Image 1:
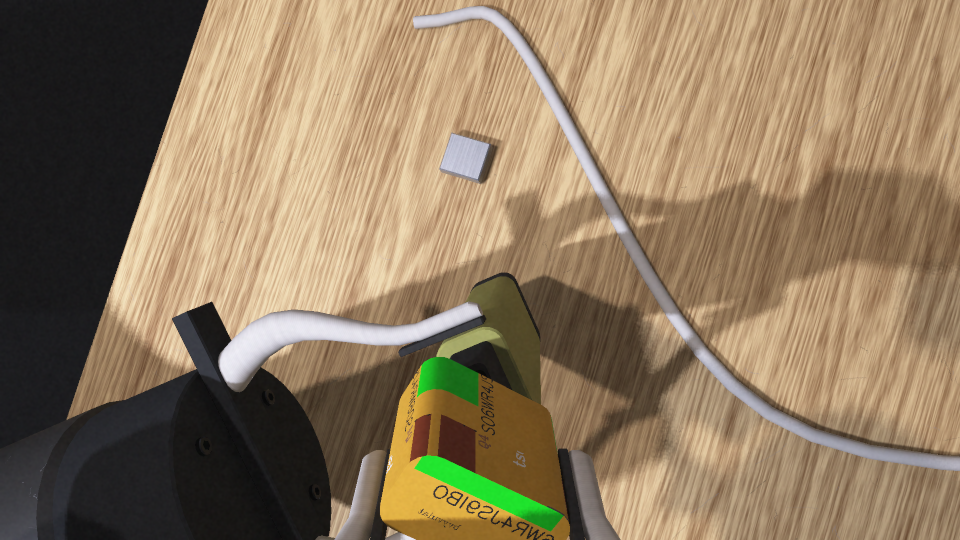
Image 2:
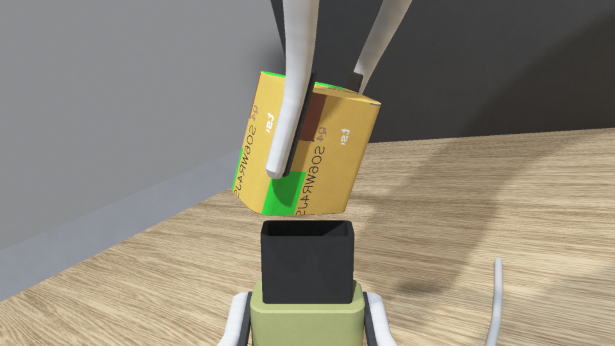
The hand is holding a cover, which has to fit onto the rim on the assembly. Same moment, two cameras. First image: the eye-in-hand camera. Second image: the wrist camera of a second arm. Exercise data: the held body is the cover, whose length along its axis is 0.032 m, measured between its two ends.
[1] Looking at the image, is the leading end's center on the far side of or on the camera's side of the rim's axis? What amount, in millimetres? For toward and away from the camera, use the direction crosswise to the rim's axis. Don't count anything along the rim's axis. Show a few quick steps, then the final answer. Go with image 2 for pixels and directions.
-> Image 2: leading end at (290, 200), rim at (307, 228)
Image 1: leading end at (475, 412), rim at (482, 420)
Let g be the gap along the axis, d the offset away from image 2's camera, and s the offset to the right in image 2
s ≈ -4.8 mm
In image 2 it looks 7.9 mm out along the axis: 0.91 g + 0.4 d + 0.01 s = 7.9
In image 1 it looks -1.8 mm across the axis (right is positive): 0.8 d + 0.61 s = -1.8
Solving: g = 8.1 mm, d = 1.4 mm
=> Far side, 1.4 mm
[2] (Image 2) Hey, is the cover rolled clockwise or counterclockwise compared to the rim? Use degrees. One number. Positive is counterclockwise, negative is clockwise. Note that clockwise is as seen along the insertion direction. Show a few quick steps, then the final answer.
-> Across its leading end, its midline runs from (240, 200) to (333, 199)
Matched to the rim, that would run from (235, 185) to (344, 214)
So it's rolled about 35° counterclockwise
=> 35
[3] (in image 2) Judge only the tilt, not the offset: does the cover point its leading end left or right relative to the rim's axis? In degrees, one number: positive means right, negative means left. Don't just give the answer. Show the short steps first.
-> Leading end at (290, 200)
30 mm back along its center line: (320, 97)
If it were straight, that would be at (289, 92)
The difference has a component of 31.2 px right
At about 3.83 px/mm, that's 31.2 / 3.83 = 8.1 mm
Its back end leans asin(8.1 / 30) = 16° that way, so its leading end points left
=> -16
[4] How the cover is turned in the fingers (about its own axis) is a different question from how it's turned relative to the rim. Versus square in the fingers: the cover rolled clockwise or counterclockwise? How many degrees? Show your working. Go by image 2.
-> Across its leading end, its midline runs from (240, 200) to (333, 199)
Square in the fingers, that would run from (261, 215) to (312, 188)
So it's rolled about 30° clockwise
=> Clockwise, 30°
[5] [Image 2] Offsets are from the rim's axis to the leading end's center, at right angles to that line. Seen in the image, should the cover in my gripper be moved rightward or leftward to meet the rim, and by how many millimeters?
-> Rightward, 4.8 mm
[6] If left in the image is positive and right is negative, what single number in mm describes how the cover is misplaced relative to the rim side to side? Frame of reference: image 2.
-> +4.8 mm
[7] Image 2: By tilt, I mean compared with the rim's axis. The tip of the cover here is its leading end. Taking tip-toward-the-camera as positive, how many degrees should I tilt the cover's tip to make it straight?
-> 2 degrees
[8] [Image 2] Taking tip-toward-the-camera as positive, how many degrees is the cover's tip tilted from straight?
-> -2 degrees
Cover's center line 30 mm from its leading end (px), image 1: (475, 511)
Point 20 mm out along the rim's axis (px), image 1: (474, 456)
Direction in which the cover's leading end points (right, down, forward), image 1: [0.00, -0.39, 0.92]
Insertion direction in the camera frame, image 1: [0.08, -0.14, 0.99]
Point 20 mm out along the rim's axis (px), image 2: (307, 160)
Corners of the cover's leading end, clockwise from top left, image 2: (226, 185), (316, 187), (351, 213), (255, 216)
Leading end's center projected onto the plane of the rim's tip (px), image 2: (290, 226)
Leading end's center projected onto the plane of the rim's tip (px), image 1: (479, 400)
